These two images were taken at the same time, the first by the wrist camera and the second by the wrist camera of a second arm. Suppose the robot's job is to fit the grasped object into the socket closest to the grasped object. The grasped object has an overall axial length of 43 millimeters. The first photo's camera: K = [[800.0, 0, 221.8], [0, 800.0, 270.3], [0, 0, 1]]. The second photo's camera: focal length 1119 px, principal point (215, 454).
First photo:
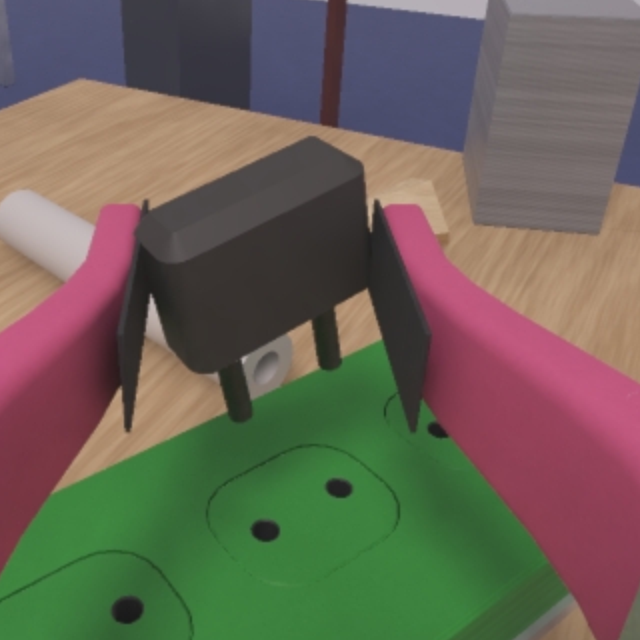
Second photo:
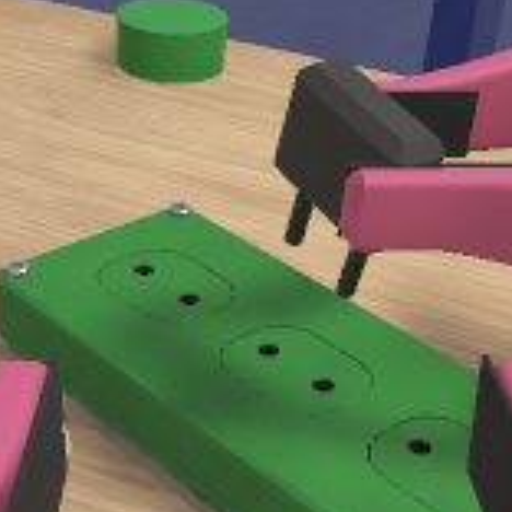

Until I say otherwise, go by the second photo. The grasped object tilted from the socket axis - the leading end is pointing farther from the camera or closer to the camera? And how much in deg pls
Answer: 9° farther
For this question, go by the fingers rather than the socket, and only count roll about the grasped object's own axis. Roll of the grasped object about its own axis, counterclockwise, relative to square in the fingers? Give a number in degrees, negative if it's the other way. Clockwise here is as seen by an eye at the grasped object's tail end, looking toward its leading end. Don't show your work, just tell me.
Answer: 30
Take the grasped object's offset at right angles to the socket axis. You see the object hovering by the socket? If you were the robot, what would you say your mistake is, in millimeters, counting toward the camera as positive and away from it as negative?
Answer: +4.2 mm
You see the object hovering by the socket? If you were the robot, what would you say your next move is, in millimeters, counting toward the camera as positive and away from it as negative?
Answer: -4.2 mm
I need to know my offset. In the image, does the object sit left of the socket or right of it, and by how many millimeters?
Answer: Right of it, 2.3 mm
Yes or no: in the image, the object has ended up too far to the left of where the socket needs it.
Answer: No
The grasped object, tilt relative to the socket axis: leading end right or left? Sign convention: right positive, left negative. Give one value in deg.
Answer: -9
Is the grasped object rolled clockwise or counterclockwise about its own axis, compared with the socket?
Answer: clockwise
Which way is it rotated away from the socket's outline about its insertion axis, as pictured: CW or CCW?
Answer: CW
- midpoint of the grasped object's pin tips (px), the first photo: (286, 389)
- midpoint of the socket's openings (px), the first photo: (303, 508)
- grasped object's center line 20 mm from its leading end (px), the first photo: (270, 302)
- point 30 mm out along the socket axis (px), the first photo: (311, 388)
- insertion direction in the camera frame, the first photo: [0.00, 0.86, 0.50]
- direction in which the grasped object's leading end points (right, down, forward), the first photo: [0.18, 0.79, 0.59]
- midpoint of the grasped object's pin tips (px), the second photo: (318, 266)
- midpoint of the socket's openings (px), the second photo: (295, 367)
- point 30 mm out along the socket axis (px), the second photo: (308, 259)
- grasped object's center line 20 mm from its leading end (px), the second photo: (342, 194)
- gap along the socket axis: 30.8 mm
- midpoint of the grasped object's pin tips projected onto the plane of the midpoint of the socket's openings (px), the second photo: (303, 378)
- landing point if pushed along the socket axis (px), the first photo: (280, 513)
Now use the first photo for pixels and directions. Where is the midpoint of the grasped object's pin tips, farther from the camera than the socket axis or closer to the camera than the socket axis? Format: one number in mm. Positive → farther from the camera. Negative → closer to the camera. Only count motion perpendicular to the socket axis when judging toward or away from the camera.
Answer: -1.8
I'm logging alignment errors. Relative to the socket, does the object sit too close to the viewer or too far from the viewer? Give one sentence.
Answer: It sits too close to the viewer.
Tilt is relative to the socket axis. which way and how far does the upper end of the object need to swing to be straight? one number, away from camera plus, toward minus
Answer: +8°
